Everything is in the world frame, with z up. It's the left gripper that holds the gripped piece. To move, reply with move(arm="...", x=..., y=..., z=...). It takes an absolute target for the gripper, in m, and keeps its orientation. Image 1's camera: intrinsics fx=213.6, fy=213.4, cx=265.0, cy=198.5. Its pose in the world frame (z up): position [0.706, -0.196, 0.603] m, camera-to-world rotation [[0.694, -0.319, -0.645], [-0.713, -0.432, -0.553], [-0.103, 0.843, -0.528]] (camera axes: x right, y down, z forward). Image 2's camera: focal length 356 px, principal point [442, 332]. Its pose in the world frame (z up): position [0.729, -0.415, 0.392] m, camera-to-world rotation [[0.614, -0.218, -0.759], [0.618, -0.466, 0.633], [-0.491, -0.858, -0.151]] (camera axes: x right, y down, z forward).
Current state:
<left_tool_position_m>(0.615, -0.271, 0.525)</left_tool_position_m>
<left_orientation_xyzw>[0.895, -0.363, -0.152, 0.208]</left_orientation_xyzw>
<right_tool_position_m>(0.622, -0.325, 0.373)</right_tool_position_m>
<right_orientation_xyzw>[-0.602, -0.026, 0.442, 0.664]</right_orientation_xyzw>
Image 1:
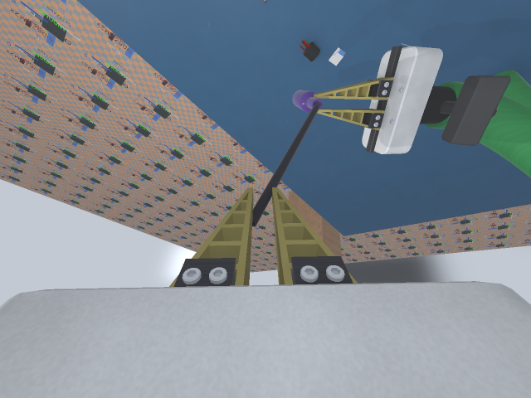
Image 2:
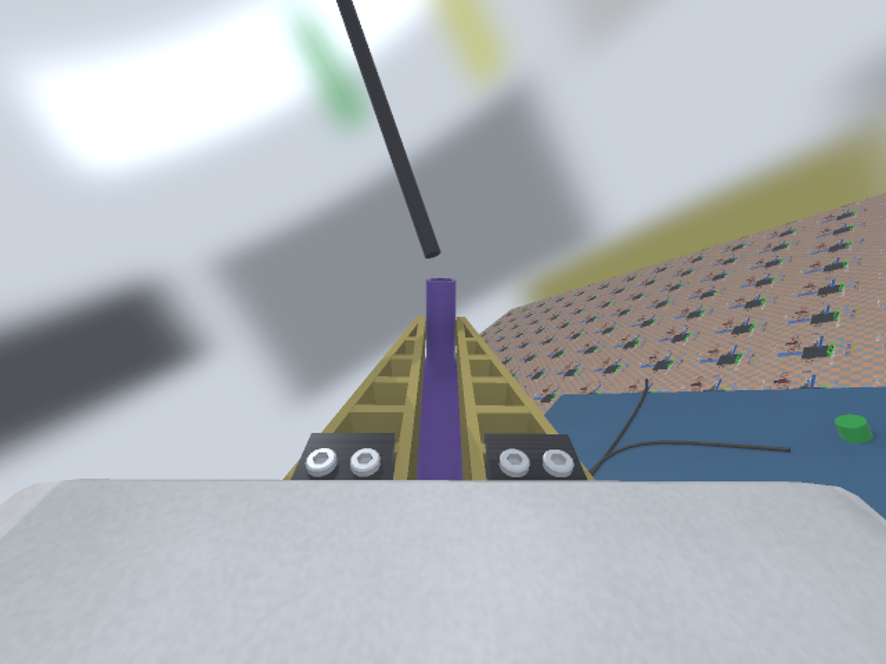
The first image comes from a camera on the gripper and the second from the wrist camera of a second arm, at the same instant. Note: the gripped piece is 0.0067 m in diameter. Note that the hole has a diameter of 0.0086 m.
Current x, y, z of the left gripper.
(0.615, -0.271, 0.525)
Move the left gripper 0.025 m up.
move(arm="left", x=0.615, y=-0.271, z=0.550)
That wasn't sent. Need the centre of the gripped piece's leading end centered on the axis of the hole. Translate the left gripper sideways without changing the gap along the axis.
move(arm="left", x=0.619, y=-0.271, z=0.523)
